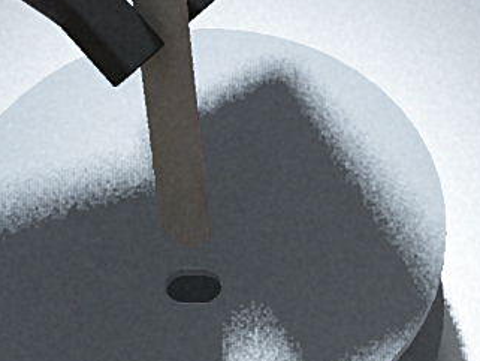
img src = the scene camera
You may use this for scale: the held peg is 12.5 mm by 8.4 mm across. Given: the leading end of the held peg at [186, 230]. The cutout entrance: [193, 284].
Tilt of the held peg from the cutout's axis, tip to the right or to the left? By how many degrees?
1° left

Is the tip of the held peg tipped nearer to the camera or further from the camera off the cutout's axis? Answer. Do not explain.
nearer

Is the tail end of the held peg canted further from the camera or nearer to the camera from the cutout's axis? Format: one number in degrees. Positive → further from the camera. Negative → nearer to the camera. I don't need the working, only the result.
+10

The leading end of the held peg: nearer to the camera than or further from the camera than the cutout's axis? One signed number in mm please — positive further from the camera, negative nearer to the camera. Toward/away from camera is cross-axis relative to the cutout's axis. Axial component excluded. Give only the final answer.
+0.3

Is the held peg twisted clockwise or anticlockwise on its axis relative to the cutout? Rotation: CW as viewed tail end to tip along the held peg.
clockwise

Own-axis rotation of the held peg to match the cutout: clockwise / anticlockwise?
anticlockwise

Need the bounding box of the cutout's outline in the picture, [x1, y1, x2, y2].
[165, 268, 221, 301]

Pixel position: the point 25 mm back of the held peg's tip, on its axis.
[177, 152]

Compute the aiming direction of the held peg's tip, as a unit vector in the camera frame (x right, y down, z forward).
[0.01, 0.68, 0.73]

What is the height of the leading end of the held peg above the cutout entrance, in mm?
22.9

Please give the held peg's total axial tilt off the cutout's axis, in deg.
10
